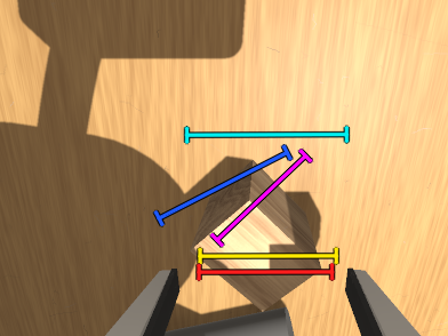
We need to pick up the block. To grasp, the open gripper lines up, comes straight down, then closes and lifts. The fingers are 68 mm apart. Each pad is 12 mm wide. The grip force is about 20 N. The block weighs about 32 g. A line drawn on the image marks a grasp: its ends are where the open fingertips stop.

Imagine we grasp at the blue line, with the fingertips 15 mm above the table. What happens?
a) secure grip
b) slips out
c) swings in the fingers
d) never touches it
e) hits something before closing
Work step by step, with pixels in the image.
Open fingertips: [159, 218] and [287, 152]
Way in: clear.
The fingers overlap it by 28 mm from their tips.
They meet a corner or a slope.
That's too steep for friction to hold.
Answer: b
